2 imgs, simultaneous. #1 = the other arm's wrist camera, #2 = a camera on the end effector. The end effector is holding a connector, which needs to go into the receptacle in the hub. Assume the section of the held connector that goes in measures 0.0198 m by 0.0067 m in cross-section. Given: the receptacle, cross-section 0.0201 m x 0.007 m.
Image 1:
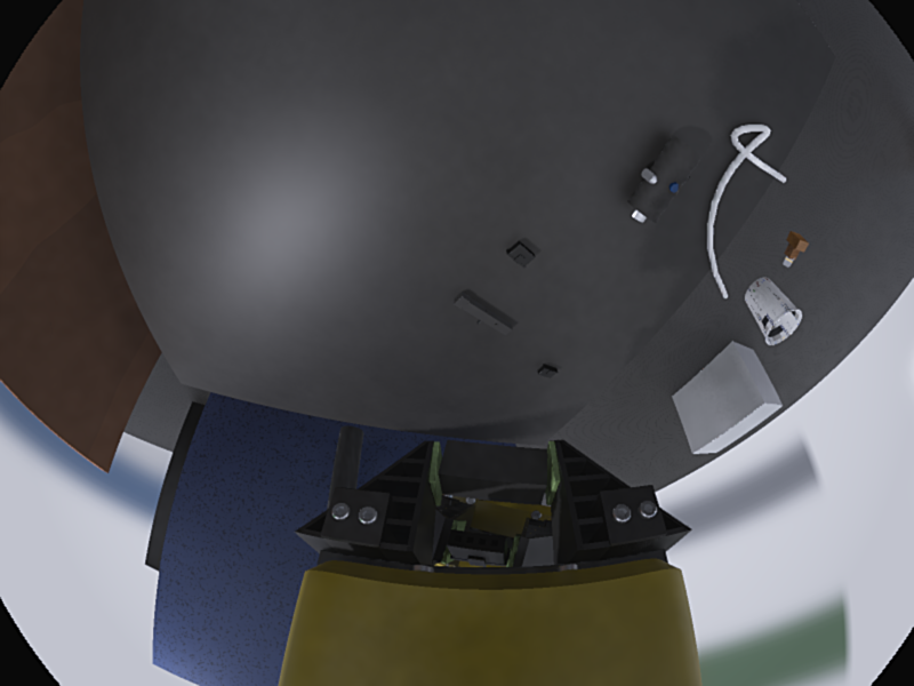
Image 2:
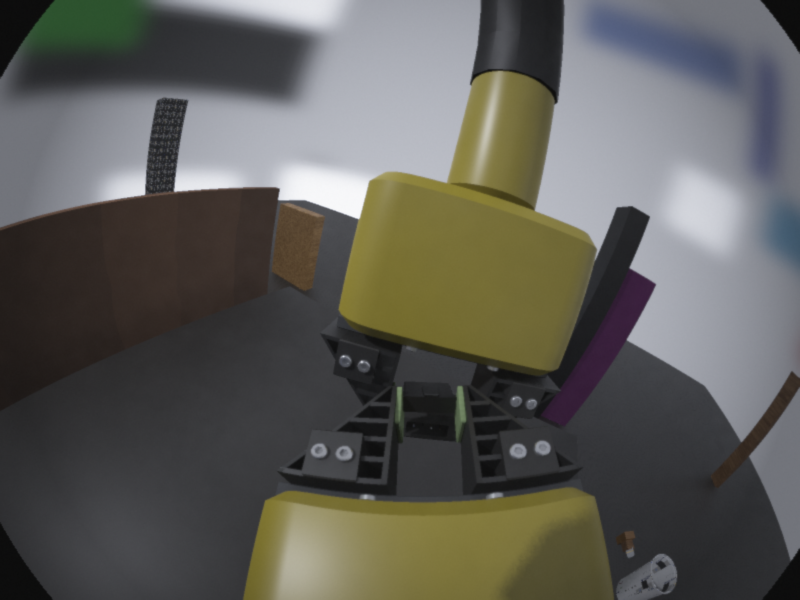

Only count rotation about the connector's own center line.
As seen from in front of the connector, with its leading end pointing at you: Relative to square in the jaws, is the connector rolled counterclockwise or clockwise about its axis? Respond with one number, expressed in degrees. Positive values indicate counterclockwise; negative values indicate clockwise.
6
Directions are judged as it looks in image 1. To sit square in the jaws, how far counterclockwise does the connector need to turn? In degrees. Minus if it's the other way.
-6
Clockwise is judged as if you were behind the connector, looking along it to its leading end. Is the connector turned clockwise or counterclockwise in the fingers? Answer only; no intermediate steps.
clockwise
